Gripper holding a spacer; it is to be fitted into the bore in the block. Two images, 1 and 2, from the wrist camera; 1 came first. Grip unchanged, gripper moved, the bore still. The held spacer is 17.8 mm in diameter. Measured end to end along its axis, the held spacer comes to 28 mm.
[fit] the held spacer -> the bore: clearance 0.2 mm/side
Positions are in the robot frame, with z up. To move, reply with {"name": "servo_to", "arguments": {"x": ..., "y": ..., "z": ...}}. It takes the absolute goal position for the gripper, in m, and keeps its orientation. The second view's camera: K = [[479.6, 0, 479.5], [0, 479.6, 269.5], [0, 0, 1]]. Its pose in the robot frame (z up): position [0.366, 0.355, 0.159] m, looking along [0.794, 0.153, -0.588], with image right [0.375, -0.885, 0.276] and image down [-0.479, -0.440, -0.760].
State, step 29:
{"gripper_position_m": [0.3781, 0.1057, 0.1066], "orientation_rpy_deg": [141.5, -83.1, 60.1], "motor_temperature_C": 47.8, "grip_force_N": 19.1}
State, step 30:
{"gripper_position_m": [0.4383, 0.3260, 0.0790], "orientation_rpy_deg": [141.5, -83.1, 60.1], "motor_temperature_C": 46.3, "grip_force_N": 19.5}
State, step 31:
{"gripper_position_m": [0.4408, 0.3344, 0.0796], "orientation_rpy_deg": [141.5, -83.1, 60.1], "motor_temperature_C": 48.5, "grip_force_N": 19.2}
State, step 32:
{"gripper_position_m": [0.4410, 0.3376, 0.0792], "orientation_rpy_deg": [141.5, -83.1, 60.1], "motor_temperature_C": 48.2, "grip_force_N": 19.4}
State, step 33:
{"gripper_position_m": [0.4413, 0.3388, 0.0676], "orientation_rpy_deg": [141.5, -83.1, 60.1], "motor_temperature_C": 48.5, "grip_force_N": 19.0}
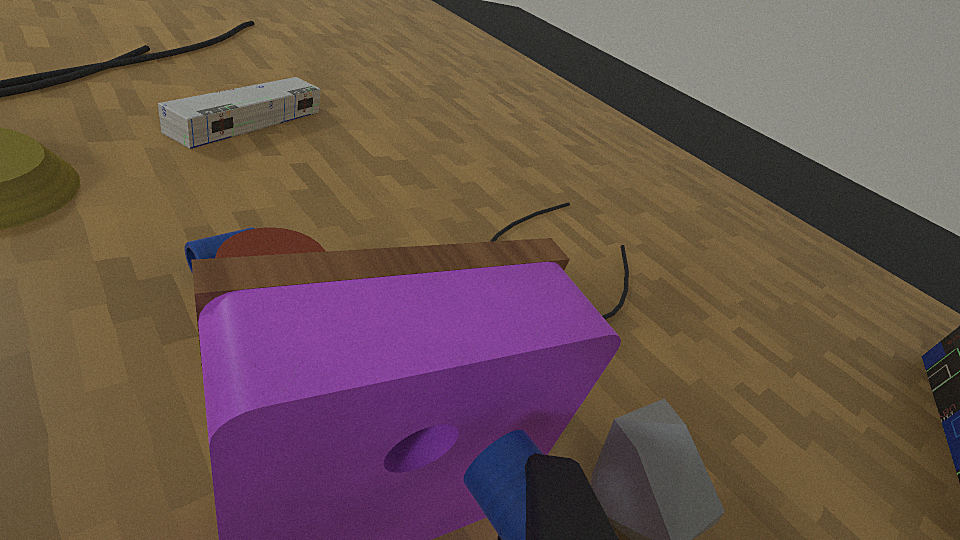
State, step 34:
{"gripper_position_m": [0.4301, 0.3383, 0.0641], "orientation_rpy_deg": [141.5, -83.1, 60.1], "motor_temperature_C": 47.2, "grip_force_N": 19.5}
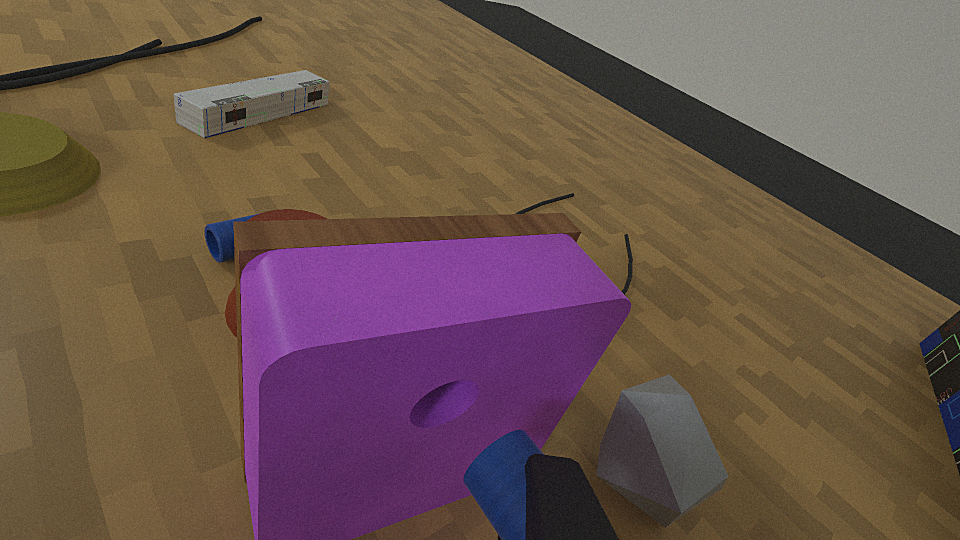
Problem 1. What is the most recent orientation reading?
[141.5, -83.1, 60.1]
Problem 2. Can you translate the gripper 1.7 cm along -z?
{"name": "servo_to", "arguments": {"x": 0.4301, "y": 0.3383, "z": 0.0471}}
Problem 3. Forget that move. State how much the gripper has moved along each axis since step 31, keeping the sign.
[-0.0107, 0.0039, -0.0155]
